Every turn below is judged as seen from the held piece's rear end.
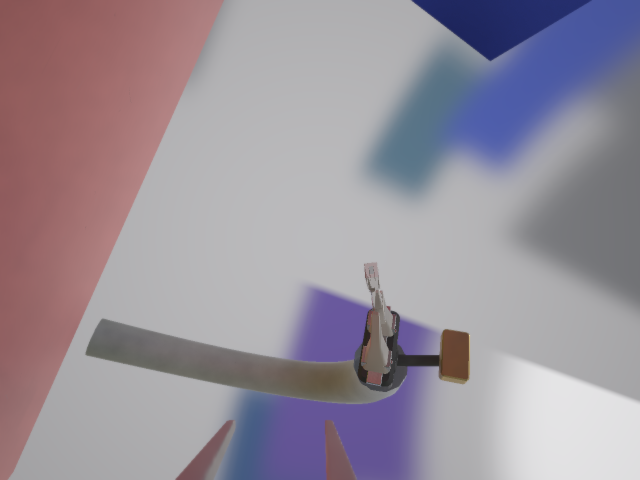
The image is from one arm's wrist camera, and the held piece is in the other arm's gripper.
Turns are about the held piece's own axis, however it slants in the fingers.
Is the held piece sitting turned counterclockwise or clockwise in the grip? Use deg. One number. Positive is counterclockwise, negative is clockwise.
-14

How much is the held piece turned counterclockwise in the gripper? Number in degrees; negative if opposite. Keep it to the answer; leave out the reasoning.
-14
